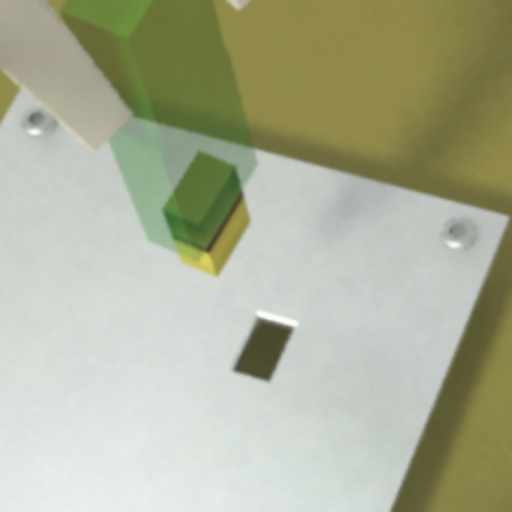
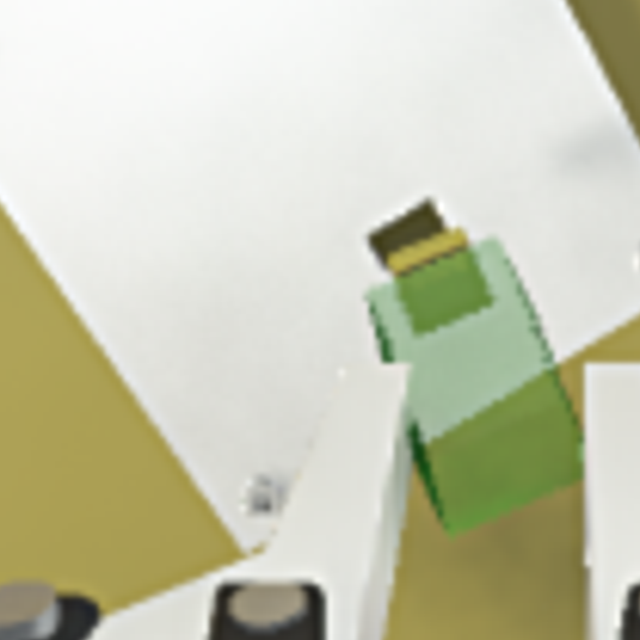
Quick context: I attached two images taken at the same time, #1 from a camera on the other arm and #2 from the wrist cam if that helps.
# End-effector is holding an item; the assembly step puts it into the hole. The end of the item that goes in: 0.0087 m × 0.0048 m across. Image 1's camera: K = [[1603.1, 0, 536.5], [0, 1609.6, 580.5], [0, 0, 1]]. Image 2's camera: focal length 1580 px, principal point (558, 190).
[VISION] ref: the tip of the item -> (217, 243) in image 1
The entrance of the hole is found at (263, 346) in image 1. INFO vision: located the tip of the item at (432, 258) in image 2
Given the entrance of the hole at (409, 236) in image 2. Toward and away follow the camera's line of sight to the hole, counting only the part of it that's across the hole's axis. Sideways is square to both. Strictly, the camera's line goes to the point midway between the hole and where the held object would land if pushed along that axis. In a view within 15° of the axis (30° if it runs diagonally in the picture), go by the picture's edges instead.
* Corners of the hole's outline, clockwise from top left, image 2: (366, 237), (431, 198), (452, 234), (387, 273)
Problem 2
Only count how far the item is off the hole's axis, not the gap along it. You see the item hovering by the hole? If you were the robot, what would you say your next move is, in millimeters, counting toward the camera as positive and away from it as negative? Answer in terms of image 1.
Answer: +2.4 mm
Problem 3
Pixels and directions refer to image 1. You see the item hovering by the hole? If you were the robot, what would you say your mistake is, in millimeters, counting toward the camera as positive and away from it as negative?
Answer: -2.4 mm
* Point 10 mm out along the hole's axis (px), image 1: (250, 303)
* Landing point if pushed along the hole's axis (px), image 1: (245, 335)
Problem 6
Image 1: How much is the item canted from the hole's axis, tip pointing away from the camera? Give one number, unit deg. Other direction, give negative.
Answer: 5
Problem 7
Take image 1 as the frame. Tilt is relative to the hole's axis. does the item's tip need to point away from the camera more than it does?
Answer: no
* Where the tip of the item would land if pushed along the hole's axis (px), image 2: (403, 212)
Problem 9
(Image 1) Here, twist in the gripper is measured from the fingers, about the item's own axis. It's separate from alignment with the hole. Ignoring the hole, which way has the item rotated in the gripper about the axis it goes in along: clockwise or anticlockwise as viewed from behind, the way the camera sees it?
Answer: anticlockwise
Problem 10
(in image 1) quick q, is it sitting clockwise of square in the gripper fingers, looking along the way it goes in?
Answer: no
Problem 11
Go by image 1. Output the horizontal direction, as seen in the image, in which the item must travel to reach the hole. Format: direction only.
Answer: right
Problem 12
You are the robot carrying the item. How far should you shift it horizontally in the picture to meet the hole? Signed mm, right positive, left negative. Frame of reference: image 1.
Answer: +1.9 mm
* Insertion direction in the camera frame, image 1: [0.00, 0.42, 0.91]
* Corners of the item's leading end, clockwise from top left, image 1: (216, 210), (249, 223), (217, 277), (184, 263)
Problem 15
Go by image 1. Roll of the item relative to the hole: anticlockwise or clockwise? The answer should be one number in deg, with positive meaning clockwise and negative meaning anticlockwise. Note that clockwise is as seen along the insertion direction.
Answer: 7
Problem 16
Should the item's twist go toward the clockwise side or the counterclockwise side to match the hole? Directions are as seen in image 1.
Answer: counterclockwise
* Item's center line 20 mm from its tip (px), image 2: (458, 332)
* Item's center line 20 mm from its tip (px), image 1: (185, 146)
